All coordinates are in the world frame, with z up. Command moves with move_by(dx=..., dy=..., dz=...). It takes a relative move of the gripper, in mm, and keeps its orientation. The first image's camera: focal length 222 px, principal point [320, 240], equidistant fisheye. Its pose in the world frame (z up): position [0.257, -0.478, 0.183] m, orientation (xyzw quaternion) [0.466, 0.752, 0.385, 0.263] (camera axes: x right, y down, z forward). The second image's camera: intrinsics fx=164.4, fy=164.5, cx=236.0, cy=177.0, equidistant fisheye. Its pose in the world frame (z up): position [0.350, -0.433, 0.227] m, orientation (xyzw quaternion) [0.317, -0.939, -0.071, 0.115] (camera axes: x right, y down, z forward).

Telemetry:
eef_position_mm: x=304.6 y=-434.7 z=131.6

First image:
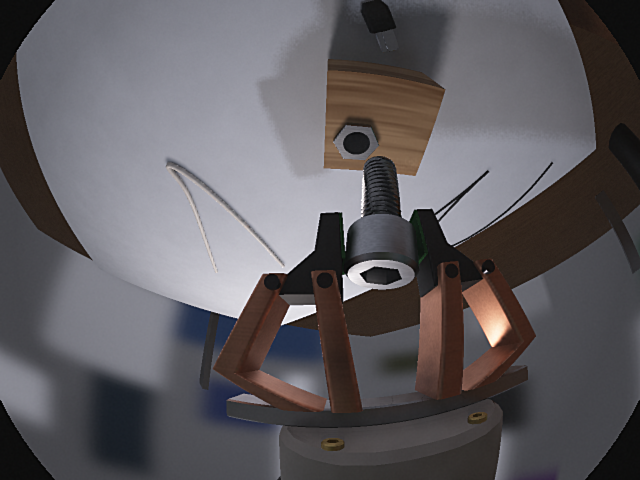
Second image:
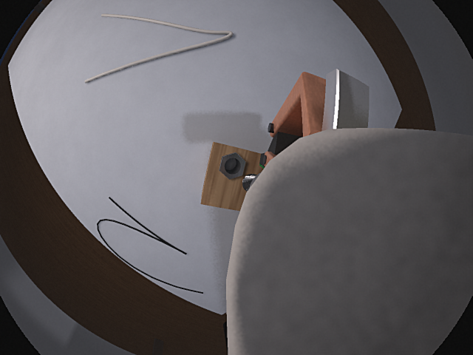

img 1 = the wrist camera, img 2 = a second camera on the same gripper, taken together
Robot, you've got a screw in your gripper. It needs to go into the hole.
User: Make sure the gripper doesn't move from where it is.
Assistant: move_by(dx=0.0, dy=0.0, dz=0.0)
